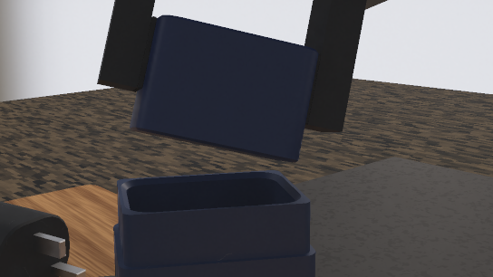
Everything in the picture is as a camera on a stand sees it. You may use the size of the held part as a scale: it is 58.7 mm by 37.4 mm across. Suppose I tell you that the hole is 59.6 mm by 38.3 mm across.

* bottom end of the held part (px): (210, 146)
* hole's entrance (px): (208, 190)
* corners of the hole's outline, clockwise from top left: (124, 181), (272, 172), (301, 200), (131, 211)
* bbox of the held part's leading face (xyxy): [129, 130, 300, 163]
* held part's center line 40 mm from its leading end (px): (231, 39)
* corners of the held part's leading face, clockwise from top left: (129, 130), (138, 130), (300, 163), (271, 159)
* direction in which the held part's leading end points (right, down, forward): [-0.20, 0.98, -0.07]
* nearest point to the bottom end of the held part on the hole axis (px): (207, 144)
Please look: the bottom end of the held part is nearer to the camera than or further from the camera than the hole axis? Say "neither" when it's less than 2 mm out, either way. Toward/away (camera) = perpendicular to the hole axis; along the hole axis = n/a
nearer
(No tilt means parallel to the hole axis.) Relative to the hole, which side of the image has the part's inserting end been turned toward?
Left
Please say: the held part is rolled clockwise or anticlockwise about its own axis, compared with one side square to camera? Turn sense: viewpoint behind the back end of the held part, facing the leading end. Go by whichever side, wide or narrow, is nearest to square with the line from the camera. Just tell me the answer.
anticlockwise
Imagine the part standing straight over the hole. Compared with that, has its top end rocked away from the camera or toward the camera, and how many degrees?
Away from the camera, 14 degrees.
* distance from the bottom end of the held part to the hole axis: 3.4 mm
